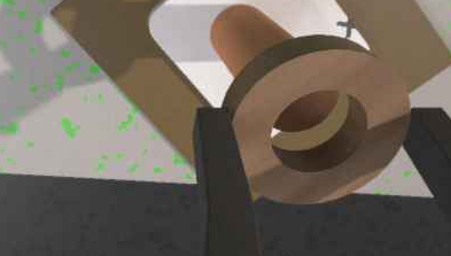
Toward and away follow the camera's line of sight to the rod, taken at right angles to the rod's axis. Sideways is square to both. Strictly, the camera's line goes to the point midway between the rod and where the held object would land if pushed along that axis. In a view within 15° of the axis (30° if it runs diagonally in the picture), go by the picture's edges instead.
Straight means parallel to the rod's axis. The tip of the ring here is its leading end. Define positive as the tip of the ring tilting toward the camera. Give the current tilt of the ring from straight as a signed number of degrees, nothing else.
5.8
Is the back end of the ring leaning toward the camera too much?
No
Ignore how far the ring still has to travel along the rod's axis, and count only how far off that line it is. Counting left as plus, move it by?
-2.1 mm
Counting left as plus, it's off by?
2.1 mm
